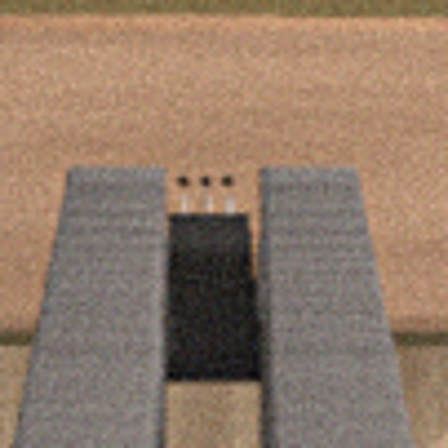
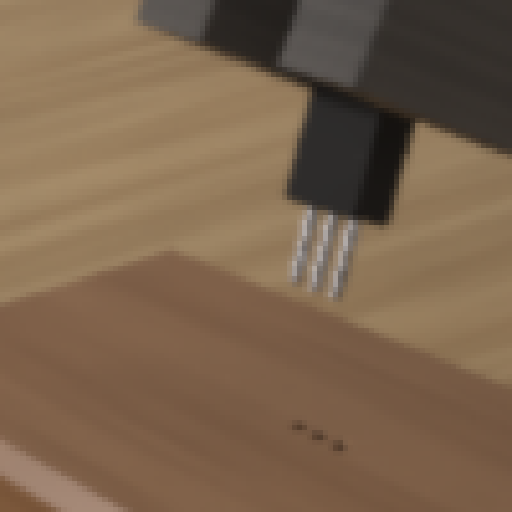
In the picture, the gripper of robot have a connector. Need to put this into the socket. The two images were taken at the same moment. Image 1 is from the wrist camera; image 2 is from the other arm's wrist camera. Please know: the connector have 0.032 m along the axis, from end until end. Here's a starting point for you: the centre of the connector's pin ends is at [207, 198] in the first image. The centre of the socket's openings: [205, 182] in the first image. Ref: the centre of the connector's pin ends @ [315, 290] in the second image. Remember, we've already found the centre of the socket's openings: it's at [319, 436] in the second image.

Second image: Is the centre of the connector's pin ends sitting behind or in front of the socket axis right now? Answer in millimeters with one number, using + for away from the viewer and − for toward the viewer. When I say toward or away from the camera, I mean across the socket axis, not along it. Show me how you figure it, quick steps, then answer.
Tip at [315, 290], socket at [319, 436]
Gap along the axis ≈ 11.5 mm
Pushed straight in, it lands at [329, 431]
Its miss has a component of 3.3 px away from the viewer
Scale that way ≈ 5.33 px/mm
Offset = 3.3 / 5.33 = 0.6 mm
=> 0.6
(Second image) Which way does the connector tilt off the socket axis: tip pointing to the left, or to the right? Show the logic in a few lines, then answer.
Tip at [315, 290]
10 mm back along its center line: [348, 160]
If it were straight, that would be at [303, 163]
The difference has a component of 46.1 px to the right
At about 13.59 px/mm, that's 46.1 / 13.59 = 3.4 mm
Its tail end leans asin(3.4 / 10) = 20° that way, so its tip points to the left
=> left
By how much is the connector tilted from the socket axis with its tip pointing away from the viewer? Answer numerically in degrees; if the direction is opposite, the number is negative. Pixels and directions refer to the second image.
-15
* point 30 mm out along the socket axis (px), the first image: [208, 201]
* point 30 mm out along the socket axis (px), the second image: [281, 54]
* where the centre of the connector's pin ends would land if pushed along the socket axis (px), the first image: [206, 190]
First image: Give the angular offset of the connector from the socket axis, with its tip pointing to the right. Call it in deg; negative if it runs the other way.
-1
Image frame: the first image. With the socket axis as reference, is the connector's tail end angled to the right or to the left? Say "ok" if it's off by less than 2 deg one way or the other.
ok
